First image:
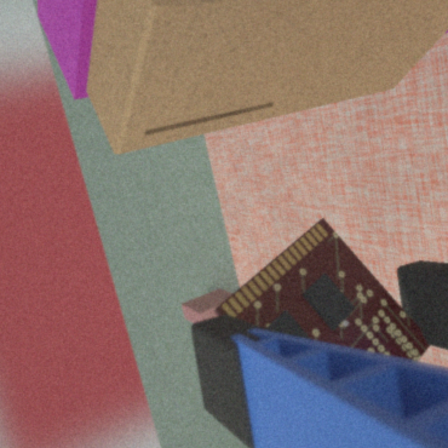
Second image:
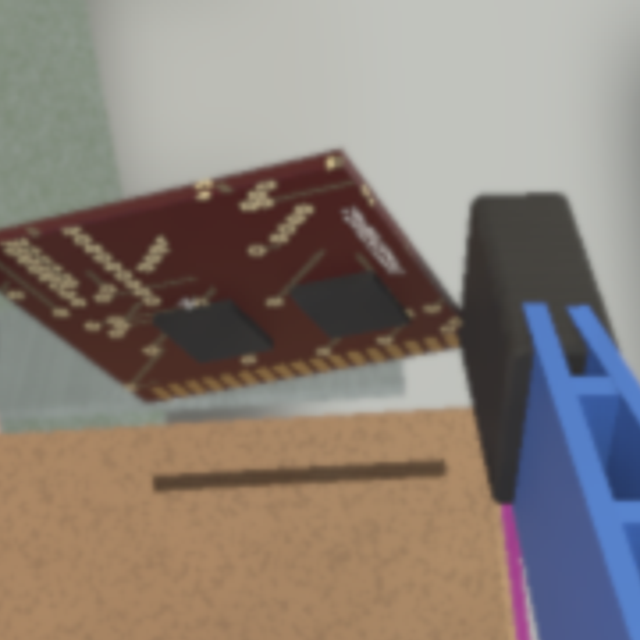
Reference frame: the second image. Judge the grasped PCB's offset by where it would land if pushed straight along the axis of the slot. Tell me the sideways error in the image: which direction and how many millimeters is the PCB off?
Right, 4 mm
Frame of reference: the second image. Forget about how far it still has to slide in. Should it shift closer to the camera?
No
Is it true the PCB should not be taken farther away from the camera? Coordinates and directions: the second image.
No
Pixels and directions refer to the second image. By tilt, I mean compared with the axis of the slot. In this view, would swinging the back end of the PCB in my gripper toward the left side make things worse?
Yes
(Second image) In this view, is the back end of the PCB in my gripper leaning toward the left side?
Yes
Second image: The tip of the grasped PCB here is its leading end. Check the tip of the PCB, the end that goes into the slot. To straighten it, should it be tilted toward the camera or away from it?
Away from it
